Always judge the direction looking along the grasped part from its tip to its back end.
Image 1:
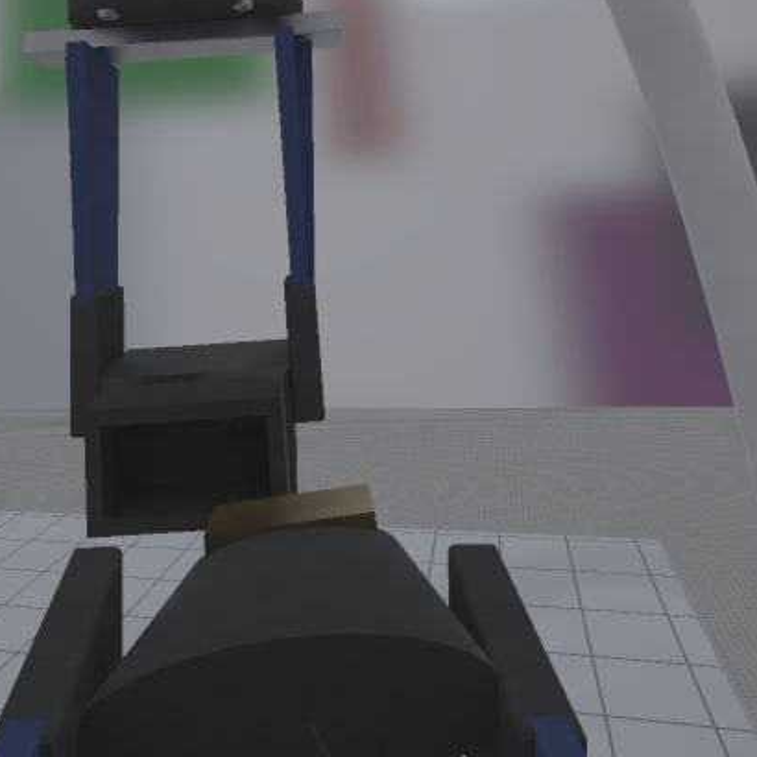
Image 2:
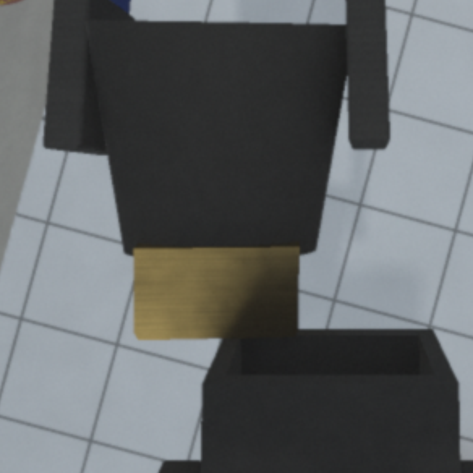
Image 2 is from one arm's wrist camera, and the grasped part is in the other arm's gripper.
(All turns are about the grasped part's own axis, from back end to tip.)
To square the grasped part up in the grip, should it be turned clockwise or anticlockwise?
Anticlockwise
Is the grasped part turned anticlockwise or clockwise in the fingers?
Clockwise
